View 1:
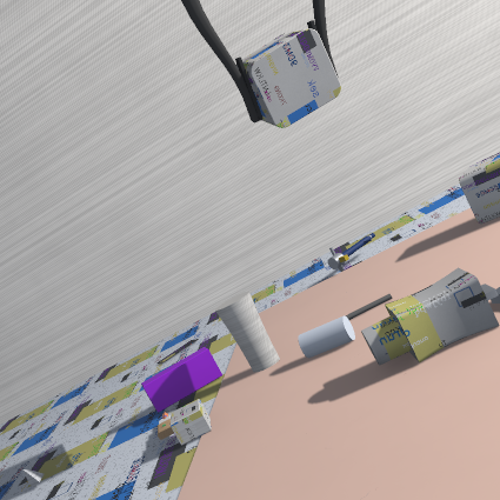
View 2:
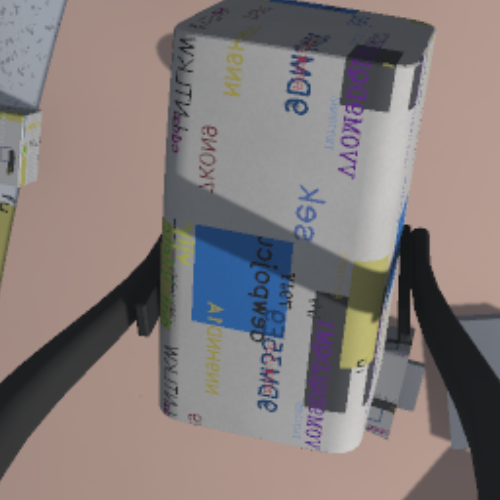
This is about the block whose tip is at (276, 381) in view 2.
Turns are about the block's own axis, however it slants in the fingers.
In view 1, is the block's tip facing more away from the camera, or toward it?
toward
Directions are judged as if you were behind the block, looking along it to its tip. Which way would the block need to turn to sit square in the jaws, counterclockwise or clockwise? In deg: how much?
6° counterclockwise
